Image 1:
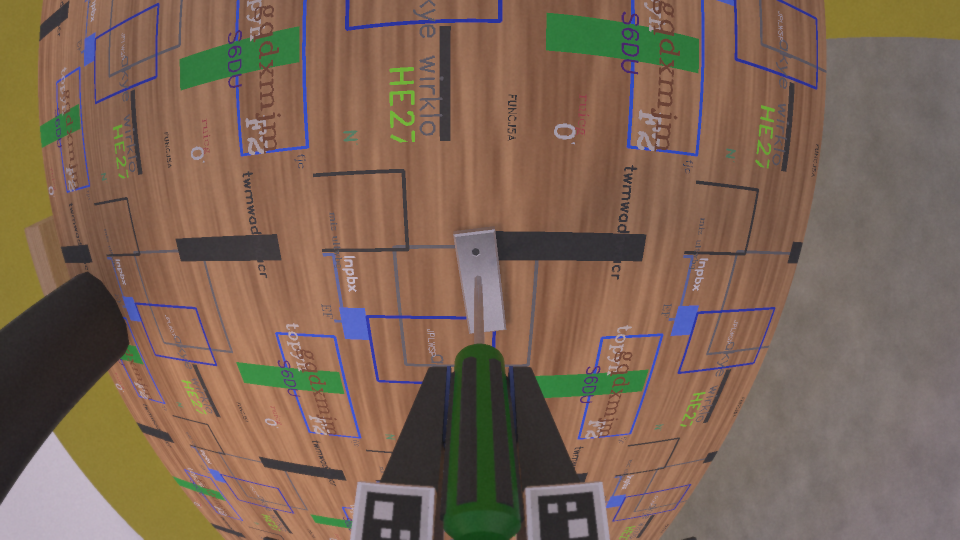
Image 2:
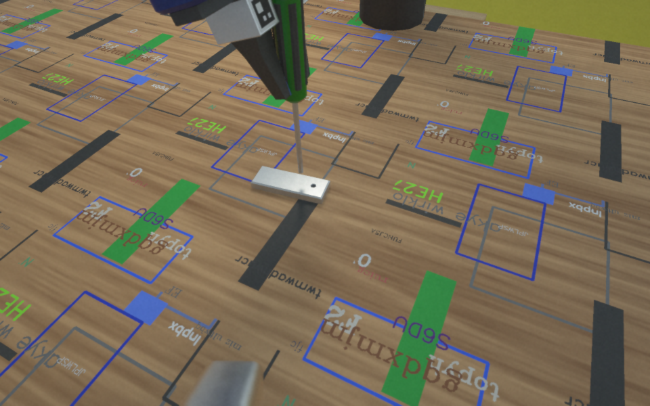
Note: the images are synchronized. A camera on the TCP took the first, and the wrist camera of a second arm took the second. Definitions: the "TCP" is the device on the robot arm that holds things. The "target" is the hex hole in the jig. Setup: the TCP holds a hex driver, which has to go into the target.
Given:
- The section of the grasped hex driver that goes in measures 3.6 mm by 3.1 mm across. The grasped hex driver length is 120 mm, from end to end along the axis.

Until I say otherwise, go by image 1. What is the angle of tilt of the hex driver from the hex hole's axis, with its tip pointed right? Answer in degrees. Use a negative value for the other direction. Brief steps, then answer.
Tip at (478, 278)
50 mm back along its center line: (479, 342)
If it were straight, that would be at (479, 342)
The difference has a component of 0.0 px left
At about 3.03 px/mm, that's 0.0 / 3.03 = 0.0 mm
Its back end leans asin(0.0 / 50) = 0° that way
Final answer: 0
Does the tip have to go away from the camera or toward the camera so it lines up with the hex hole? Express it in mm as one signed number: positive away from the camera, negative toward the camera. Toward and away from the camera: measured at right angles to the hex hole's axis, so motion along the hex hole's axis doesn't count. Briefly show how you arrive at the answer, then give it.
Image 1: tip at (478, 278), hex hole at (475, 252)
Image 2: tip at (300, 172), hex hole at (313, 185)
Let g be the gap along the axis, d the offset away from image 1's camera, and s the offset to the right in image 1
s ≈ 1.0 mm
In image 1 it looks 11.8 mm out along the axis: 0.36 g + 0.93 d - 0.01 s = 11.8
In image 2 it looks 9.8 mm out along the axis: 0.71 g + 0.34 d - 0.61 s = 9.8
Solving: g = 10.5 mm, d = 8.6 mm
Final answer: -8.6
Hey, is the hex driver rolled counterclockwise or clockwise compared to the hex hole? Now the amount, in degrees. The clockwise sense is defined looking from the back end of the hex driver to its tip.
Can't tell exactly from this view: probably between 4° counterclockwise and 37° counterclockwise. A closer look or another angle would help.
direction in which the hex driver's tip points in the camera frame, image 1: [-0.01, -0.40, 0.92]
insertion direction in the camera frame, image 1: [-0.01, -0.40, 0.92]
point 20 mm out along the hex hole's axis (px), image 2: (312, 164)
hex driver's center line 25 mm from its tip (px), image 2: (298, 144)
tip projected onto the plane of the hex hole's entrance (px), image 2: (301, 183)
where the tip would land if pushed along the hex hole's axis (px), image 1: (478, 269)
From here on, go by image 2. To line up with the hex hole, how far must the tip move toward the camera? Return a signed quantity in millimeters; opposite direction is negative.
3.5
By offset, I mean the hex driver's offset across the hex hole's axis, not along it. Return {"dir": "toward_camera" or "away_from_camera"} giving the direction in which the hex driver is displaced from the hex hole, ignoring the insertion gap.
{"dir": "away_from_camera"}
